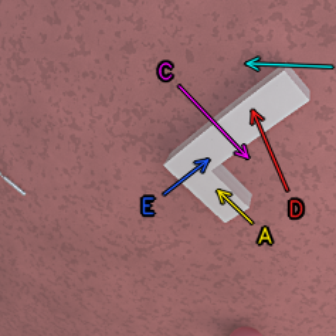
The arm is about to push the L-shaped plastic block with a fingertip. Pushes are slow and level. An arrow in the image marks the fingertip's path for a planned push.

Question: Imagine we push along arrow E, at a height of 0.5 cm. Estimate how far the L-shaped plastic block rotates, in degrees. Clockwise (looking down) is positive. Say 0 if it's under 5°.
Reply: 0
